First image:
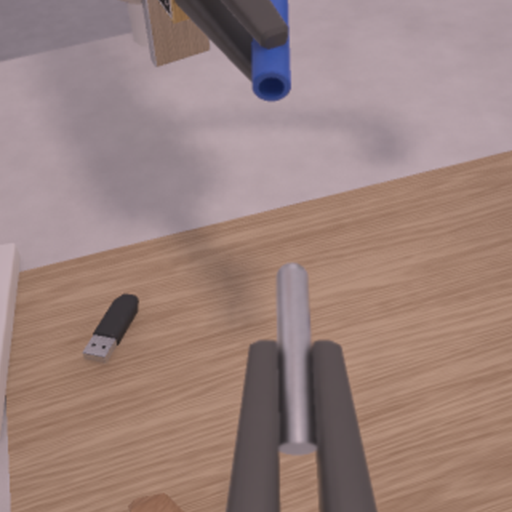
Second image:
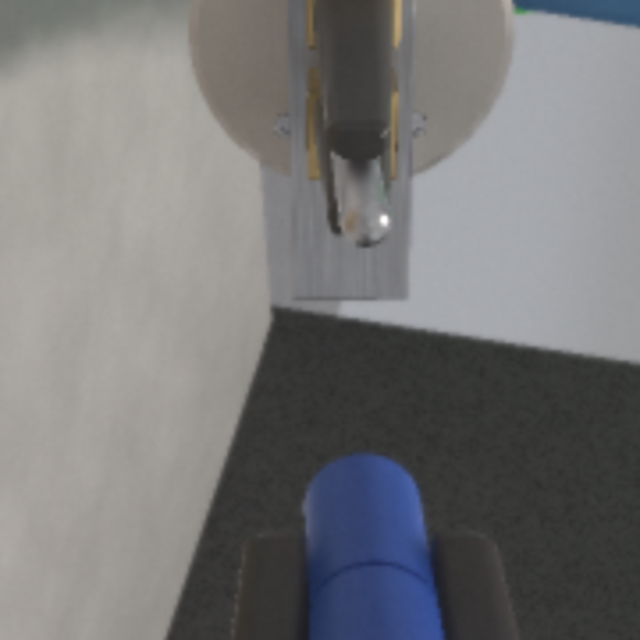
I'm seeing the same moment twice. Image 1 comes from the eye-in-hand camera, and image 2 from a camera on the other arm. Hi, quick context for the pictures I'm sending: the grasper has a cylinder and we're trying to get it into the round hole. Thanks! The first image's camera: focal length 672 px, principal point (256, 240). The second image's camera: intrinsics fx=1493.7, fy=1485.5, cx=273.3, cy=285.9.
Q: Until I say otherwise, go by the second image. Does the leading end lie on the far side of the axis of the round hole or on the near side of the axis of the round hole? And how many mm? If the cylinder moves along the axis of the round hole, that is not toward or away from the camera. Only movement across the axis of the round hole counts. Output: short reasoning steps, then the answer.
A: The second image: leading end at (367, 230), round hole at (361, 501)
The first image: leading end at (291, 265), round hole at (271, 87)
Let g be the gap along the axis, d the offset away from the second image's camera, and s the offset to the right in the second image
s ≈ 4.4 mm
In the second image it looks 34.4 mm out along the axis: 0.52 g - 0.85 d + 0.03 s = 34.4
In the first image it looks 3.9 mm across the axis (right is positive): -0.99 d + 0.16 s = 3.9
Solving: g = 60.6 mm, d = -3.2 mm
=> near side, 3.2 mm
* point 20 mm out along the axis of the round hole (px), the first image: (271, 141)
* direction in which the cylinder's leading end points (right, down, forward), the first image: [0.00, -0.81, 0.59]
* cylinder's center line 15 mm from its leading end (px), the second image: (360, 191)
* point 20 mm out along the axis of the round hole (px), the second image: (351, 401)
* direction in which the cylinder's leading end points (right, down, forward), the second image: [0.01, 0.40, -0.92]
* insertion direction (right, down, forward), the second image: [0.00, 0.39, -0.92]
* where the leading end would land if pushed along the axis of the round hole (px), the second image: (405, 466)
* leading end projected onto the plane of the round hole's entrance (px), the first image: (286, 75)
